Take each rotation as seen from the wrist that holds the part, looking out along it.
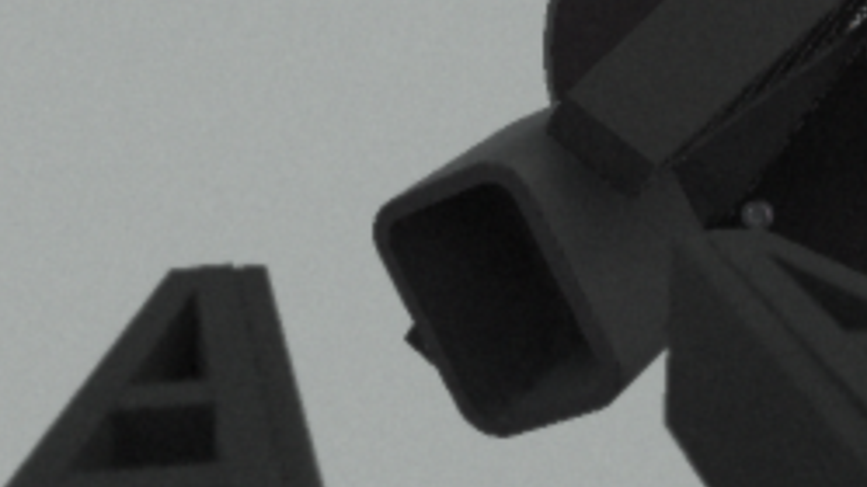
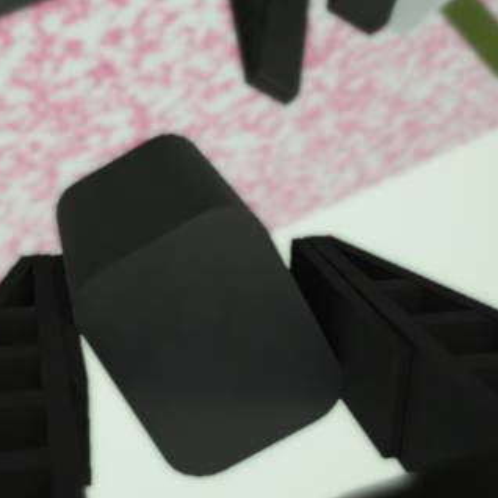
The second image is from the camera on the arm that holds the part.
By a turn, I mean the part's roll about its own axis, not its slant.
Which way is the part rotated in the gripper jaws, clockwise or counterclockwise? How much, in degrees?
counterclockwise, 28°
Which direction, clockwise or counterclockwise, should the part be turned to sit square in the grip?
clockwise
